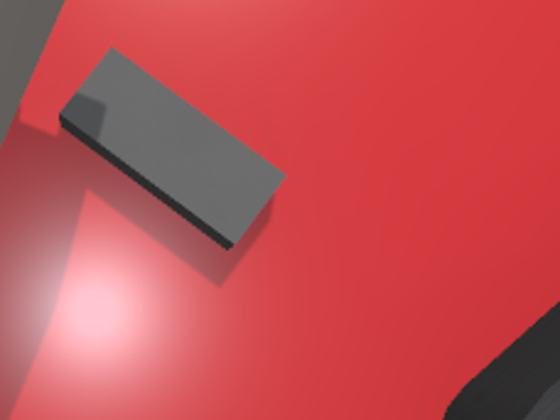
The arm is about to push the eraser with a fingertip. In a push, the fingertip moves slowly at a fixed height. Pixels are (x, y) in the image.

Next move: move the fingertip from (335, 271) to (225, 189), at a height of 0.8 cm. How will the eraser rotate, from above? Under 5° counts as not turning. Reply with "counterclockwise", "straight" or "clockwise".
straight

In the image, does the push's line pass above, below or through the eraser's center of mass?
Through it

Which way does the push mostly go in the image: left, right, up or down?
left
